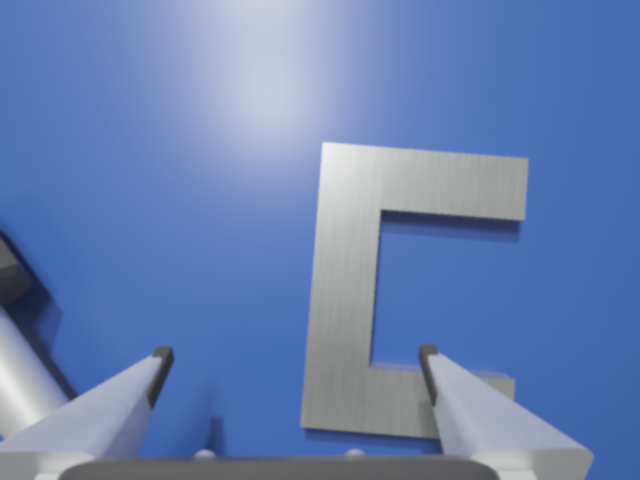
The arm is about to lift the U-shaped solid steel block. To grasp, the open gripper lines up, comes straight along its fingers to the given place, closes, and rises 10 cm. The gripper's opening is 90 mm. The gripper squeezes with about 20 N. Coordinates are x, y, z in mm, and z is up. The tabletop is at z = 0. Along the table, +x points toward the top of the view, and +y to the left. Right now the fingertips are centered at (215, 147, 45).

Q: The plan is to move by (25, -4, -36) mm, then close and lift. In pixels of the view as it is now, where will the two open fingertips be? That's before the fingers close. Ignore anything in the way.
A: (213, 279) and (409, 277)

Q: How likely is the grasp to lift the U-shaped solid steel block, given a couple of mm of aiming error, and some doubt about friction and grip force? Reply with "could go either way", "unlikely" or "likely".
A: could go either way
